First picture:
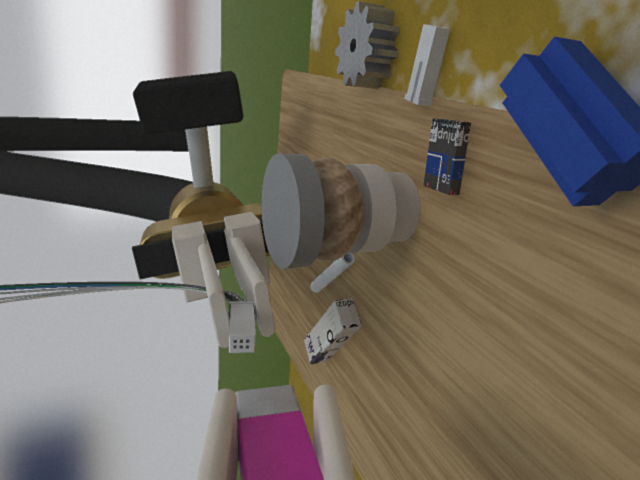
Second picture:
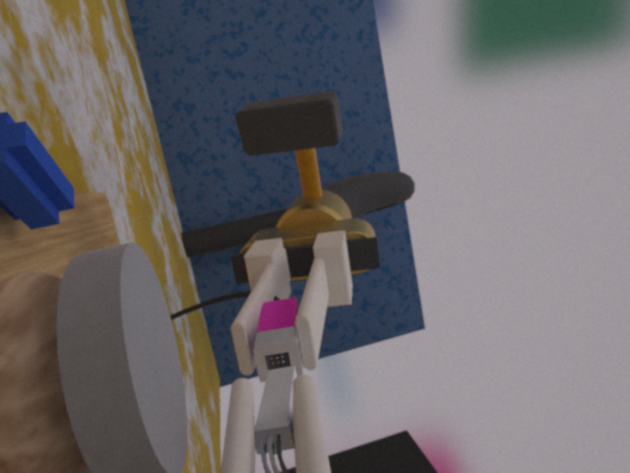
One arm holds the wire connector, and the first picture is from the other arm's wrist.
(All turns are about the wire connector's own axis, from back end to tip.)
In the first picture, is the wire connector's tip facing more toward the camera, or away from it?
toward

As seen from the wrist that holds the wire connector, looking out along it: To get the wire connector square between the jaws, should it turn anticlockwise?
no

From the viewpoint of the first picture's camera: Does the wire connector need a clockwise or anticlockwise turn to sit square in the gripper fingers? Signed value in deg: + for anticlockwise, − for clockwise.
12

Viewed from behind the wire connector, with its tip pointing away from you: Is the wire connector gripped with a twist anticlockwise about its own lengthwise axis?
yes
